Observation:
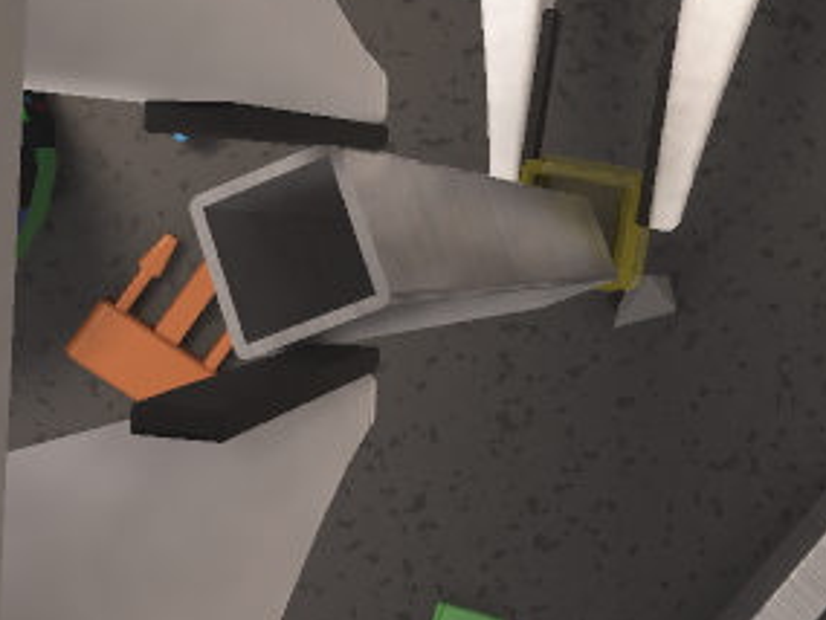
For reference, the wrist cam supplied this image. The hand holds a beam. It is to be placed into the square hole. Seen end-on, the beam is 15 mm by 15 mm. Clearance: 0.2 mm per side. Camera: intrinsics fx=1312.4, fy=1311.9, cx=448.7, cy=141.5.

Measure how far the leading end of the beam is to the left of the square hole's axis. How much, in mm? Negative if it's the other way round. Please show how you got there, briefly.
Tip at (562, 252), square hole at (568, 225)
Gap along the axis ≈ 3.3 mm
Pushed straight in, it lands at (565, 251)
Its miss has a component of 3.3 px to the left
Scale that way ≈ 5.76 px/mm
Offset = 3.3 / 5.76 = 0.6 mm
Answer: 0.6
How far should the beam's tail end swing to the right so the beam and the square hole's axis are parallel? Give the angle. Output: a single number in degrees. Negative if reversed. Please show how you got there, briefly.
Tip at (562, 252)
50 mm back along its center line: (486, 251)
If it were straight, that would be at (501, 271)
The difference has a component of 15.9 px to the left
At about 7.35 px/mm, that's 15.9 / 7.35 = 2.2 mm
Its tail end leans asin(2.2 / 50) = 3° that way, so its tip points to the right
Answer: 3
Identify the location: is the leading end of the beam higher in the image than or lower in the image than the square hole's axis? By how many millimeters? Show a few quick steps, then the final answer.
Tip at (562, 252), square hole at (568, 225)
Gap along the axis ≈ 3.3 mm
Pushed straight in, it lands at (565, 251)
Its miss has a component of 26.3 px toward the bottom of the picture
Scale that way ≈ 5.82 px/mm
Offset = 26.3 / 5.82 = 4.5 mm
Answer: Lower, 4.5 mm
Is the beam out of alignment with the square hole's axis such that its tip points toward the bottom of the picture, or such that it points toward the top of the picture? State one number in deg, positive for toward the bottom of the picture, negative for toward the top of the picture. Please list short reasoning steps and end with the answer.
Tip at (562, 252)
50 mm back along its center line: (486, 251)
If it were straight, that would be at (501, 271)
The difference has a component of 19.0 px toward the top of the picture
At about 7.53 px/mm, that's 19.0 / 7.53 = 2.5 mm
Its tail end leans asin(2.5 / 50) = 3° that way, so its tip points toward the bottom of the picture
Answer: 3
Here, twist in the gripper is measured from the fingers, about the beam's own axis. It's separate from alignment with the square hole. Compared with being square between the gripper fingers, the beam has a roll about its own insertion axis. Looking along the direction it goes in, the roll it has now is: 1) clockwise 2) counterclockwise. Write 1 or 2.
2
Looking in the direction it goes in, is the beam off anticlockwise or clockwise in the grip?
anticlockwise
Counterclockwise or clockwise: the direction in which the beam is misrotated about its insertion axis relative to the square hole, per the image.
counterclockwise
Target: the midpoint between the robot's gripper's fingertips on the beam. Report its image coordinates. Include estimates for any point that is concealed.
(349, 245)
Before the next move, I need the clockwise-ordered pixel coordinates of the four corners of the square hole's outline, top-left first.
(532, 173), (620, 188), (605, 278), (517, 261)
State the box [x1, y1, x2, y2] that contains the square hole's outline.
[517, 173, 620, 278]
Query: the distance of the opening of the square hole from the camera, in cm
22.7 cm
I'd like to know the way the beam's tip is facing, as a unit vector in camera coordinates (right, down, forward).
[0.29, 0.08, 0.95]
